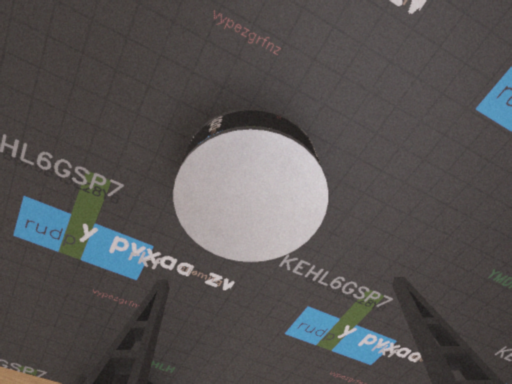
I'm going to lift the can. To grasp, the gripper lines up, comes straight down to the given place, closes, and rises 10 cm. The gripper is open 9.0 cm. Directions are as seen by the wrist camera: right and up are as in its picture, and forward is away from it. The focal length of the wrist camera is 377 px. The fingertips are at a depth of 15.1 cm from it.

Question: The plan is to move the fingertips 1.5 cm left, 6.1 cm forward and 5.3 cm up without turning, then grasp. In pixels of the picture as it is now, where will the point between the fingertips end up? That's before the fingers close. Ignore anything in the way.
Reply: (246, 163)

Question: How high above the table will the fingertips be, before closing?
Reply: 2.0 cm

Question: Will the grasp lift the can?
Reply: Yes

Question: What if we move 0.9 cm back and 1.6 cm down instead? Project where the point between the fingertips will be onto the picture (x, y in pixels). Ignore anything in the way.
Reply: (282, 329)

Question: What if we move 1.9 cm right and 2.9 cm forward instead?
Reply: (317, 267)

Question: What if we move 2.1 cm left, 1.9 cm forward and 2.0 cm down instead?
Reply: (232, 316)
